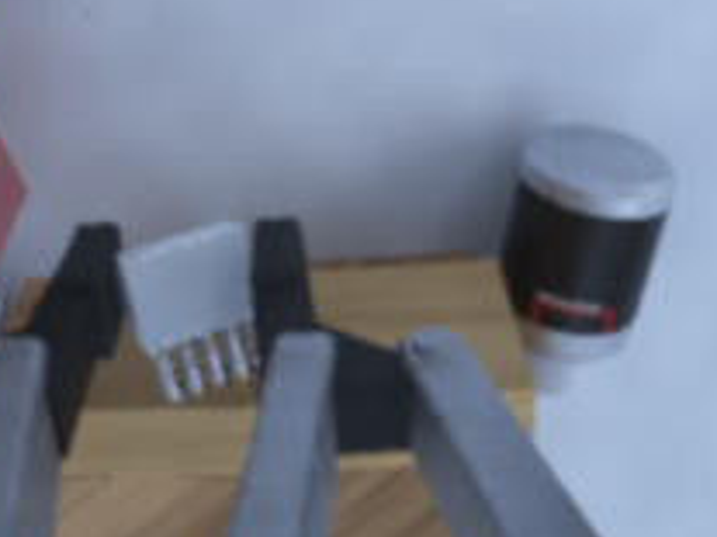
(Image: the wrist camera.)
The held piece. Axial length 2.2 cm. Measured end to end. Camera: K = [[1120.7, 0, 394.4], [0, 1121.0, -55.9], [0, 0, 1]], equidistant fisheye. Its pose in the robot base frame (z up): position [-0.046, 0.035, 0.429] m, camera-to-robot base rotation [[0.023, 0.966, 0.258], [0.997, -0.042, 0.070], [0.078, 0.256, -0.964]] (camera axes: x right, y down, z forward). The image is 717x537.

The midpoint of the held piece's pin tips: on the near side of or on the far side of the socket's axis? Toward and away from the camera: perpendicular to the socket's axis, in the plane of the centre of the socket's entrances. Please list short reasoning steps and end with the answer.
Leading end at [217, 381], socket at [226, 375]
Gap along the axis ≈ 4.2 mm
Pushed straight in, it lands at [220, 403]
Its miss has a component of 27.5 px to the near side
Scale that way ≈ 3.95 px/mm
Offset = 27.5 / 3.95 = 7.0 mm
So: near side

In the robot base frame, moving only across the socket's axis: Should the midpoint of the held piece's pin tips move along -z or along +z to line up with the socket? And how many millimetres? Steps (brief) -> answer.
Move right ≈ 1.5 mm, along [0.00, 0.99, -0.13]
Move to the far side ≈ 6.9 mm, along [0.00, -0.13, -0.99]
z: 1.5 × -0.13 + 6.9 × -0.99 = -7.0 mm
So: 7.0 mm -z

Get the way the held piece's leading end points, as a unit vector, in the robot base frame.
[0.93, 0.21, 0.30]

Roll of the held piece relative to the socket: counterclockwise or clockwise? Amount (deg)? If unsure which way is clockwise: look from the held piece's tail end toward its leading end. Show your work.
Across its leading end, its midline runs from [168, 397] to [264, 364]
Matched to the socket, that would run from [167, 391] to [267, 370]
So it's rolled about 24° counterclockwise
So: 24 deg counterclockwise

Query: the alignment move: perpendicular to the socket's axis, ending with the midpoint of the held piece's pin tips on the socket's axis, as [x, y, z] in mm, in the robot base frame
[0.0, 0.6, -7.1]

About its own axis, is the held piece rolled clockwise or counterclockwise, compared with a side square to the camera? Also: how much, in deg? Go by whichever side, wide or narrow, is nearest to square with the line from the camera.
12 deg counterclockwise

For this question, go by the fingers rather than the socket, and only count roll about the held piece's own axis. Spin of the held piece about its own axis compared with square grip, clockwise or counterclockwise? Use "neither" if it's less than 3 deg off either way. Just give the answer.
counterclockwise

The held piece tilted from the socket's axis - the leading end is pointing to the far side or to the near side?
near side

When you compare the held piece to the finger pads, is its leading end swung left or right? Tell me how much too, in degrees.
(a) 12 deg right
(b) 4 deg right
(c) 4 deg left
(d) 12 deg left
a

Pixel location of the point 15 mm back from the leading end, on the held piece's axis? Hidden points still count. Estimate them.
[188, 285]

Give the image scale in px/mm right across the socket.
6.5

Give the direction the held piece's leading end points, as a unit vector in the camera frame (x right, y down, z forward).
[0.25, 0.97, -0.04]

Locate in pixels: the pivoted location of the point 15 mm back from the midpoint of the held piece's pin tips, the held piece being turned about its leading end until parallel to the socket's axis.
[206, 296]
